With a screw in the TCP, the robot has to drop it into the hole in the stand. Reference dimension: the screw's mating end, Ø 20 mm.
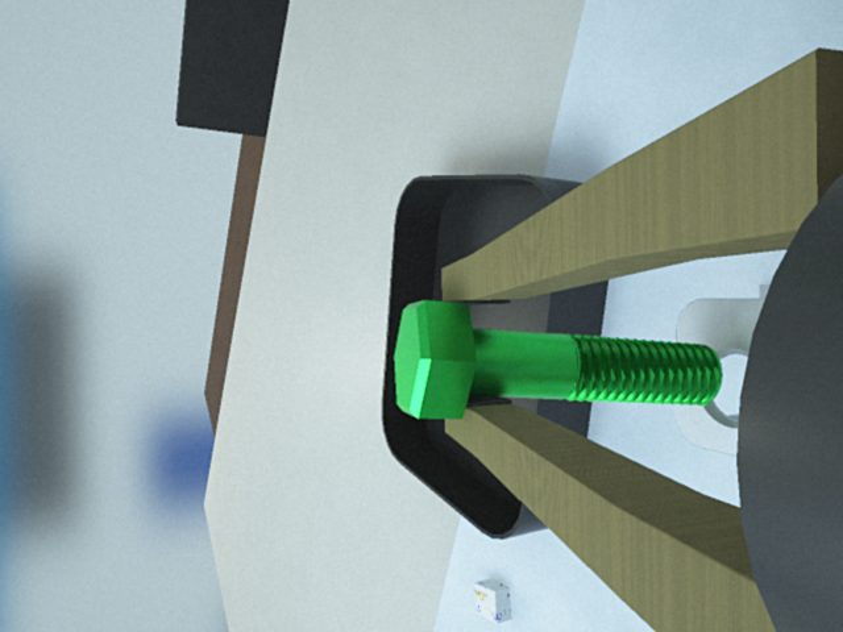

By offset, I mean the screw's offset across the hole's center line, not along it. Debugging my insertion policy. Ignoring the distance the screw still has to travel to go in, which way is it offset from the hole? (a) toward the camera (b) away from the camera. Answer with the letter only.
b
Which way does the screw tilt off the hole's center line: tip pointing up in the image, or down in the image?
down
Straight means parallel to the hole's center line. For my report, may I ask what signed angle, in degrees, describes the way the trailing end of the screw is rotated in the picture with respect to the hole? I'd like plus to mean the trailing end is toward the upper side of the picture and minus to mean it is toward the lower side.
+8°
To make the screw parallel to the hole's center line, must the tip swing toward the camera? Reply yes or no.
no
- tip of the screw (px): (702, 374)
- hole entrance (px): (732, 388)
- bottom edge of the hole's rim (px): (738, 422)
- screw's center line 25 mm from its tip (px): (632, 370)
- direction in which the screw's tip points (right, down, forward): [0.97, 0.07, 0.24]
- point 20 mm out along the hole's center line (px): (691, 393)
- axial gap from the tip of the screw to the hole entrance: 7.9 mm
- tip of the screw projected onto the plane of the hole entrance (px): (717, 373)
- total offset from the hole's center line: 6.7 mm
